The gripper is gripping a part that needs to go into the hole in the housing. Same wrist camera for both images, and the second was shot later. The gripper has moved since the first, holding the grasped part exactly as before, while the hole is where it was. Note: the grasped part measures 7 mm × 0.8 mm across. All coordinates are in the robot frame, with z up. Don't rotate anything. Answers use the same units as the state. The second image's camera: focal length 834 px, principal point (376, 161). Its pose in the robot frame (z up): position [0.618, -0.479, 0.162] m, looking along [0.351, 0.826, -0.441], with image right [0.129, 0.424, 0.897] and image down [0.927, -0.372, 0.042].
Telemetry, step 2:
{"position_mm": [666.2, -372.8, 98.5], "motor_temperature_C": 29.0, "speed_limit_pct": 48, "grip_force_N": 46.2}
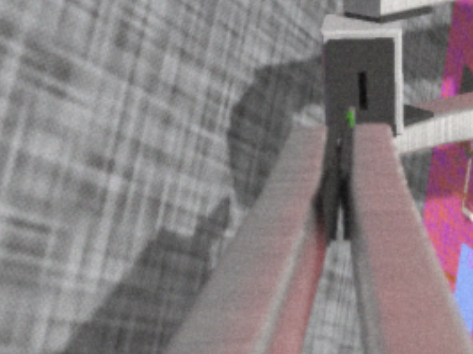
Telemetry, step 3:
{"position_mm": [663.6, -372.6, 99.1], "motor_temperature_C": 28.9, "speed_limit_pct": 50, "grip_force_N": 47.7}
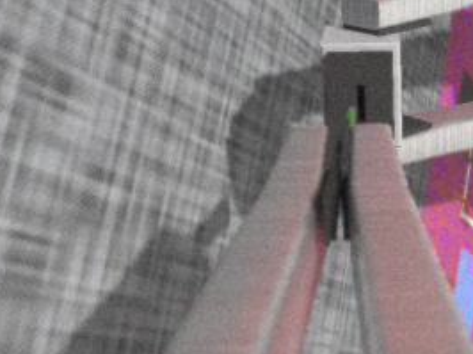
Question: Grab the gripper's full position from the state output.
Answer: [663.6, -372.6, 99.1]

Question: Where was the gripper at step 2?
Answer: [666.2, -372.8, 98.5]
